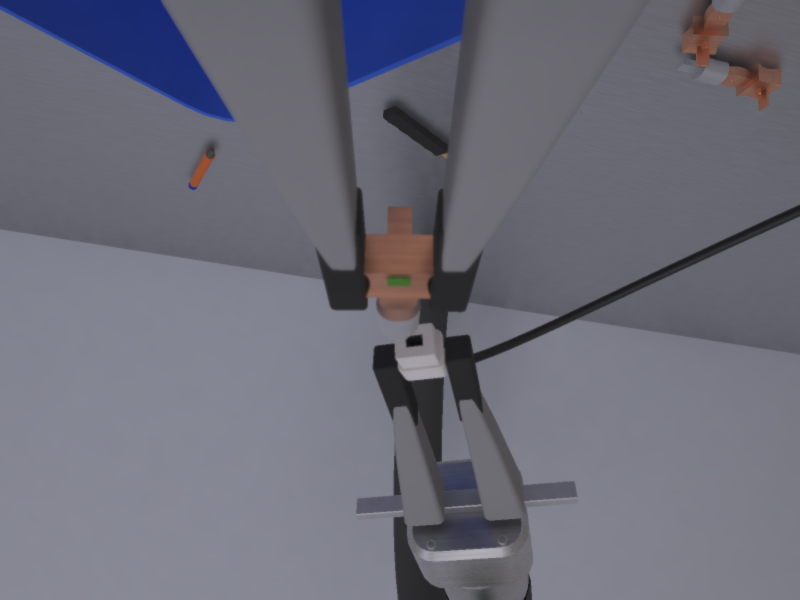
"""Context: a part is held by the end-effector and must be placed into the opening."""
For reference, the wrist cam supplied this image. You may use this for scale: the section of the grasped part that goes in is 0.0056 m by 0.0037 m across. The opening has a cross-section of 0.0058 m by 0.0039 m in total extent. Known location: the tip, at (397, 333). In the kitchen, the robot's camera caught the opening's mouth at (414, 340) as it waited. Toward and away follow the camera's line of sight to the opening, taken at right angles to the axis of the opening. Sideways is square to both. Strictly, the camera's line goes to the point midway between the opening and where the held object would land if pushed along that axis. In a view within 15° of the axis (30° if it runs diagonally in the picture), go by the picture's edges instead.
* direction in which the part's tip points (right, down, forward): [-0.01, 0.39, 0.92]
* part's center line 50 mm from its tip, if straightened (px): (355, 267)
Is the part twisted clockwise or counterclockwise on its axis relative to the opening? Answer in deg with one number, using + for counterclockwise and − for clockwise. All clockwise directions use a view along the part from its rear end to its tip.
-4
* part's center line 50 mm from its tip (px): (399, 260)
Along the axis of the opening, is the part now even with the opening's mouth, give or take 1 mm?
no
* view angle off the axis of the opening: 20 deg
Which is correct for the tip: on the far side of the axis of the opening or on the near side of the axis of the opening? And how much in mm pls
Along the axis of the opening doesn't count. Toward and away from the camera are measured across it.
near side, 4 mm
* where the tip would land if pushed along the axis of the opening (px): (411, 354)
